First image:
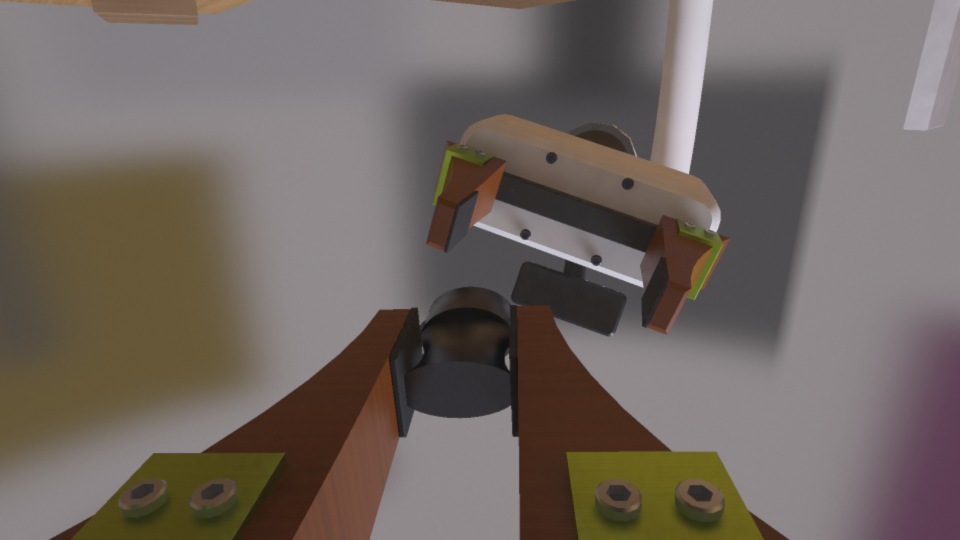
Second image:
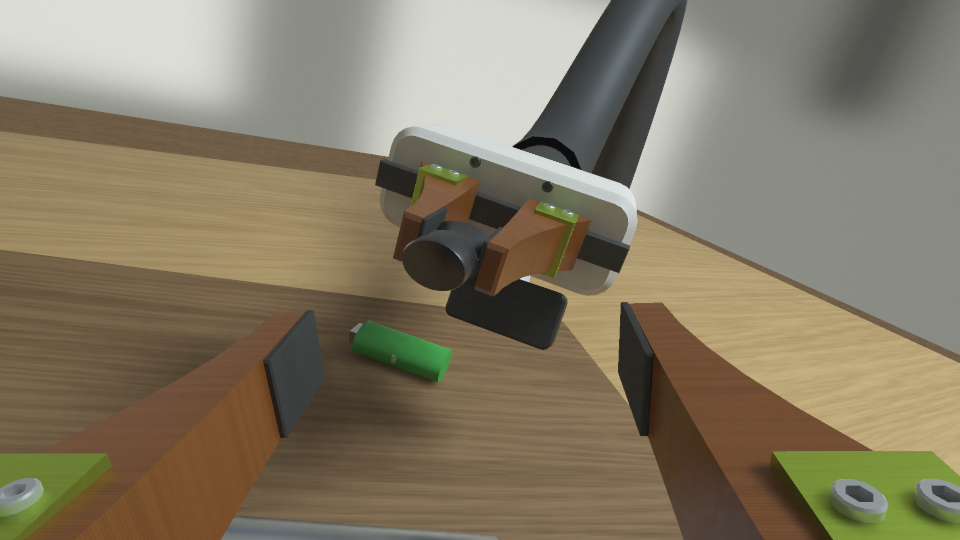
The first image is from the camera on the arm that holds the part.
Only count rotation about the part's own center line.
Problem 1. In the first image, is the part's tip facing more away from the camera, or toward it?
away
